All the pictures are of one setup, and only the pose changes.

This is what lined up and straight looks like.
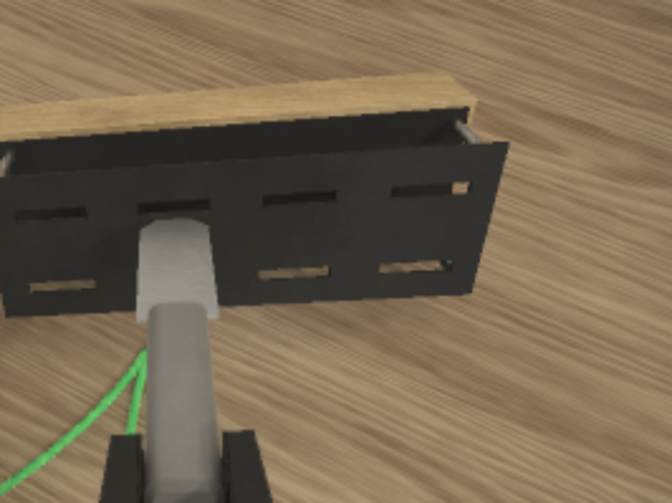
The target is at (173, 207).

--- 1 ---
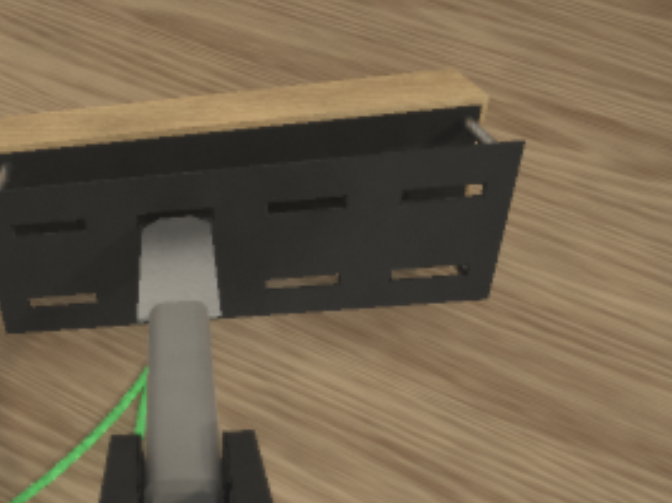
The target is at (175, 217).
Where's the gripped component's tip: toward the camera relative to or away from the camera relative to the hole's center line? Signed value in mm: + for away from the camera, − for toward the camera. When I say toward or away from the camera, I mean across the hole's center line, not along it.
0

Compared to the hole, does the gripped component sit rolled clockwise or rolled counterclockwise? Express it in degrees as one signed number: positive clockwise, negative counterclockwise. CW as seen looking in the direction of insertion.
0.0

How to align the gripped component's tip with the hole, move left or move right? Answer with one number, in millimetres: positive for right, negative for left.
0

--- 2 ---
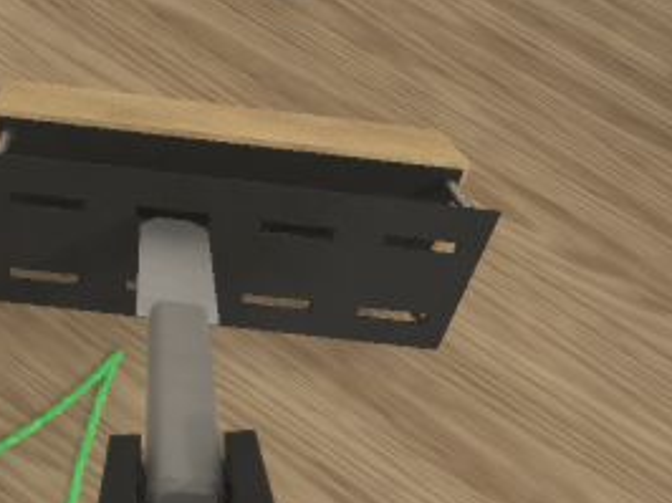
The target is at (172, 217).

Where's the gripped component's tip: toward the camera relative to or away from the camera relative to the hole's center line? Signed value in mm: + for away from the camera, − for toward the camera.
-1

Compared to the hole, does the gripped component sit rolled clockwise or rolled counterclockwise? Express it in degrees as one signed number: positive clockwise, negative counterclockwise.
0.0

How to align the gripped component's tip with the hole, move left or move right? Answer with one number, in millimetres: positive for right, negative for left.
-1

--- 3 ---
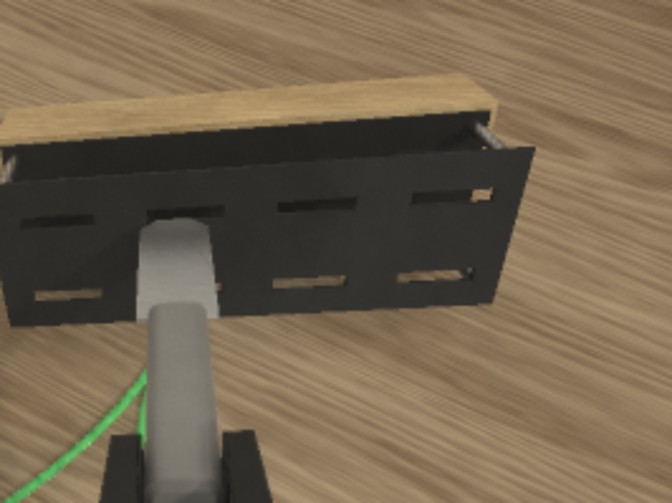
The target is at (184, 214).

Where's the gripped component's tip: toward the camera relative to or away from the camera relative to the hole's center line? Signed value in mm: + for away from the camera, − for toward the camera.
2

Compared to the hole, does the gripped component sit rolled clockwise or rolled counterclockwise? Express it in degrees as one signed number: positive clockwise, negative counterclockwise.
0.0

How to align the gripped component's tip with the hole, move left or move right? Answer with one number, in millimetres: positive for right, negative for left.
4

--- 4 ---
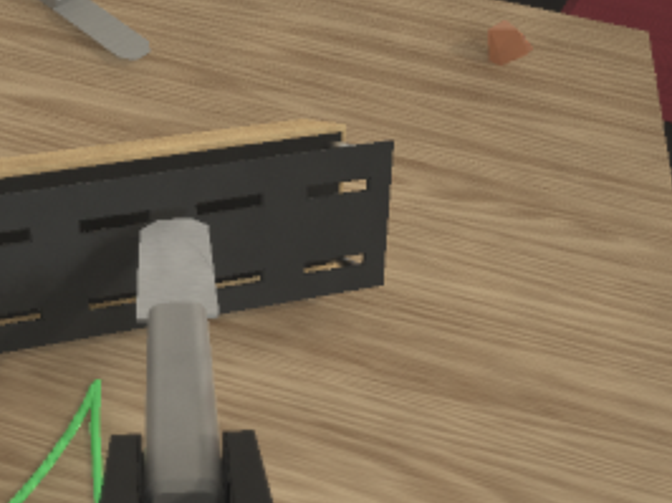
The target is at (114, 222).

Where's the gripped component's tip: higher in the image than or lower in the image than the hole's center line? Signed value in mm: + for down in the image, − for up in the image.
-3

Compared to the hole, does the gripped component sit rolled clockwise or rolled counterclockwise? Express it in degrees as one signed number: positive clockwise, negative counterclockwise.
-1.4

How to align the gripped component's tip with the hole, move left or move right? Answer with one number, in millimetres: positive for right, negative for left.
-18

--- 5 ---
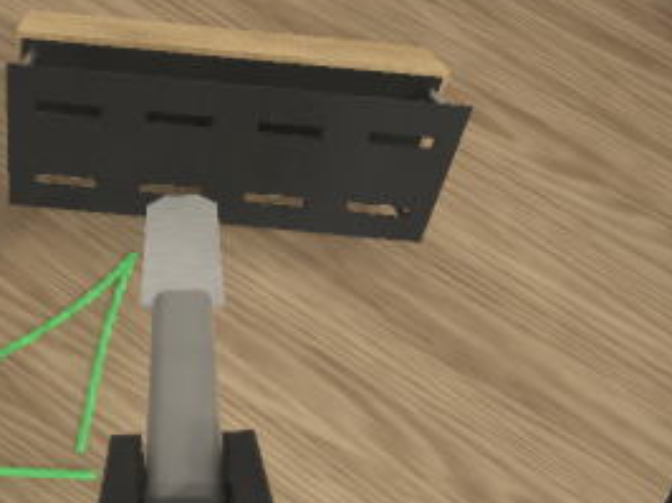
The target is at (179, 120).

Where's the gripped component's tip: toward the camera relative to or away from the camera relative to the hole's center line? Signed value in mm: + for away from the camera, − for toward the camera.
6

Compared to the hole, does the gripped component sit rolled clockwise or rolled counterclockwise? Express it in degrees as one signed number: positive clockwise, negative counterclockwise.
-8.1

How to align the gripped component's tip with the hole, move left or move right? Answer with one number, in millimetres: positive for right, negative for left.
0
